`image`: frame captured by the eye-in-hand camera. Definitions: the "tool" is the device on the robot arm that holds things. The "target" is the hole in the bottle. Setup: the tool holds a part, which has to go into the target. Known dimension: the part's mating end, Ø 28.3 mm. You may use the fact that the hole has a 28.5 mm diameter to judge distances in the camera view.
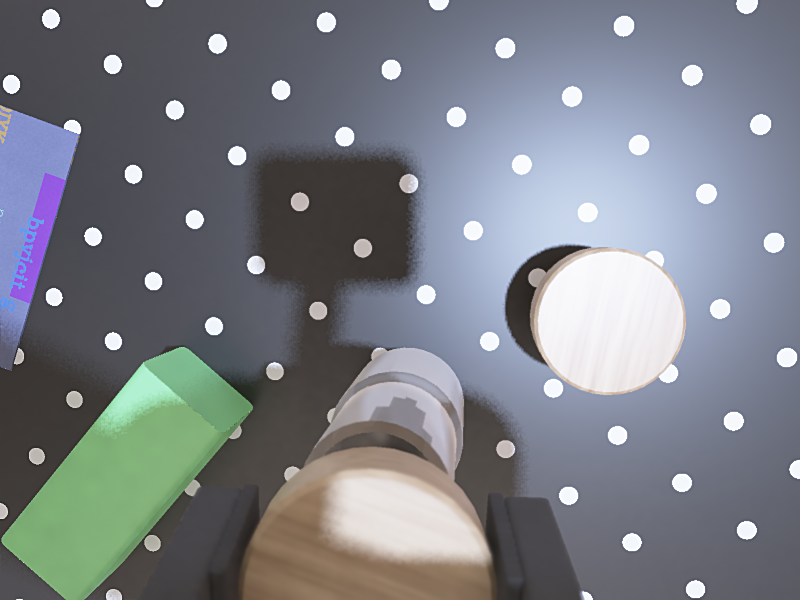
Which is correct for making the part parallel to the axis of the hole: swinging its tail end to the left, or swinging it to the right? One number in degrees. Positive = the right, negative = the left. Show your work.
Leading end at (376, 507)
30 mm back along its center line: (369, 574)
If it were straight, that would be at (351, 579)
The difference has a component of 15.3 px to the right
At about 6.15 px/mm, that's 15.3 / 6.15 = 2.5 mm
Its tail end leans asin(2.5 / 30) = 5° that way, so its leading end points to the left
=> -5

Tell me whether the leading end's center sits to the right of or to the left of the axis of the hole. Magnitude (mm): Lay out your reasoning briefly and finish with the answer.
Leading end at (376, 507), hole at (374, 496)
Gap along the axis ≈ 6.0 mm
Pushed straight in, it lands at (379, 496)
Its miss has a component of 4.4 px to the right
Scale that way ≈ 4.67 px/mm
Offset = 4.4 / 4.67 = 0.9 mm
=> Right, 0.9 mm

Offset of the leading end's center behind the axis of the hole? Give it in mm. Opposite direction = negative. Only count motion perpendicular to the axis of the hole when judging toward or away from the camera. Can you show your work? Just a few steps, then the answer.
Leading end at (376, 507), hole at (374, 496)
Gap along the axis ≈ 6.0 mm
Pushed straight in, it lands at (379, 496)
Its miss has a component of 2.2 px toward the viewer
Scale that way ≈ 4.46 px/mm
Offset = 2.2 / 4.46 = 0.5 mm
=> -0.5

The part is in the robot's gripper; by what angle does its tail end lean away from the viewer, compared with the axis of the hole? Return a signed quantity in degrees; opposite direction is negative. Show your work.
Leading end at (376, 507)
30 mm back along its center line: (369, 574)
If it were straight, that would be at (351, 579)
The difference has a component of 10.3 px toward the viewer
At about 5.78 px/mm, that's 10.3 / 5.78 = 1.8 mm
Its tail end leans asin(1.8 / 30) = 3° that way, so its leading end points away from the viewer
=> -3
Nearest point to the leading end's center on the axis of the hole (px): (370, 507)
